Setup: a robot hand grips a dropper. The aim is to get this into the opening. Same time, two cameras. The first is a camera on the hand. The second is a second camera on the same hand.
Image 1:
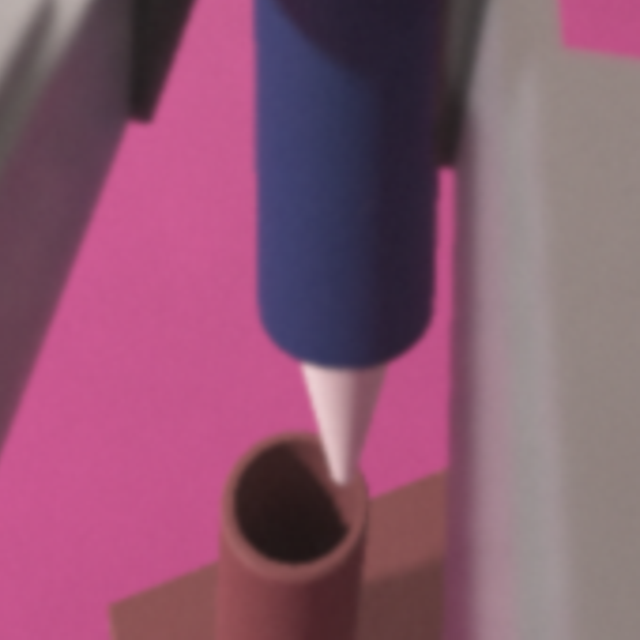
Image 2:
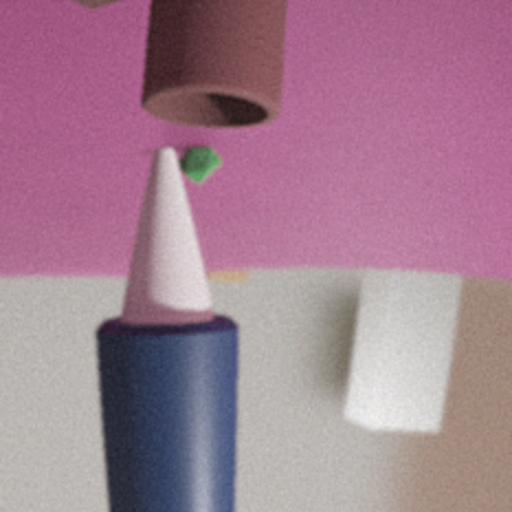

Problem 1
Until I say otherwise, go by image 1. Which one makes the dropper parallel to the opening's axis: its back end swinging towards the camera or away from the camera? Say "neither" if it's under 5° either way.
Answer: towards

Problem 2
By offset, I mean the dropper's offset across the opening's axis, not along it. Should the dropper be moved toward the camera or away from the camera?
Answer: away from the camera
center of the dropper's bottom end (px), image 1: (344, 474)
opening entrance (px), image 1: (295, 499)
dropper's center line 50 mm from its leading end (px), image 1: (349, 53)
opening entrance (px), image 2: (210, 111)
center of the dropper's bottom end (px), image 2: (163, 150)
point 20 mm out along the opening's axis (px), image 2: (198, 265)
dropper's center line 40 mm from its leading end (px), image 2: (170, 457)
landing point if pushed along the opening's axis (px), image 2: (167, 108)
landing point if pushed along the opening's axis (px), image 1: (340, 509)
